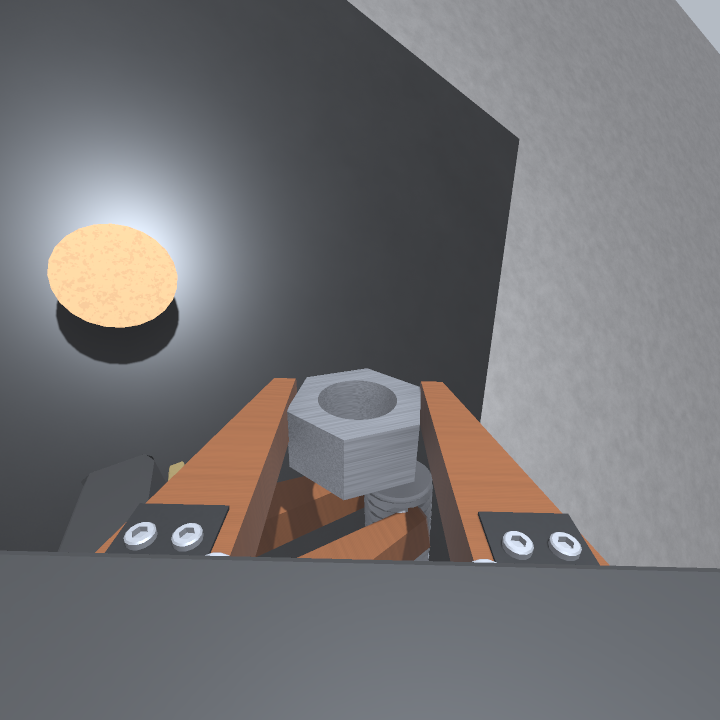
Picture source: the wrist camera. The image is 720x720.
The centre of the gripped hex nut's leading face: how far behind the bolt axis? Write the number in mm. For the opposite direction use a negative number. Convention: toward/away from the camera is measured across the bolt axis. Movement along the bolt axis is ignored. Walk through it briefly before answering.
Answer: Leading end at (356, 452), bolt at (398, 475)
Gap along the axis ≈ 10.3 mm
Pushed straight on, it lands at (357, 477)
Its miss has a component of 2.1 px toward the viewer
Scale that way ≈ 1.93 px/mm
Offset = 2.1 / 1.93 = 1.1 mm
=> -1.1
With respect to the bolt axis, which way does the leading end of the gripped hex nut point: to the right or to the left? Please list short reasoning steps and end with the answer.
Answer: Leading end at (356, 452)
20 mm back along its center line: (357, 399)
If it were straight, that would be at (354, 398)
The difference has a component of 3.4 px to the right
At about 3.23 px/mm, that's 3.4 / 3.23 = 1.1 mm
Its tail end leans asin(1.1 / 20) = 3° that way, so its leading end points to the left
=> left
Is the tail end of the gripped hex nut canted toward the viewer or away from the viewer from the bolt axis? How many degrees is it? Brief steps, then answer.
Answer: If it were straight, the gripped hex nut would be seen about 54° from end-on
It's seen about 53° from end-on
Its tail end leans 54 - 53 = 1° toward the viewer, so its leading end points away from the viewer
=> toward, 1°
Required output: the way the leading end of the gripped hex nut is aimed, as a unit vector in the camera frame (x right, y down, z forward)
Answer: [-0.02, 0.91, 0.41]
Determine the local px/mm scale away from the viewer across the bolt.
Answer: 1.9
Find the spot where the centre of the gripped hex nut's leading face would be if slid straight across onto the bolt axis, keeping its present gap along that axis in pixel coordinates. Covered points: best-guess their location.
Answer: (398, 450)
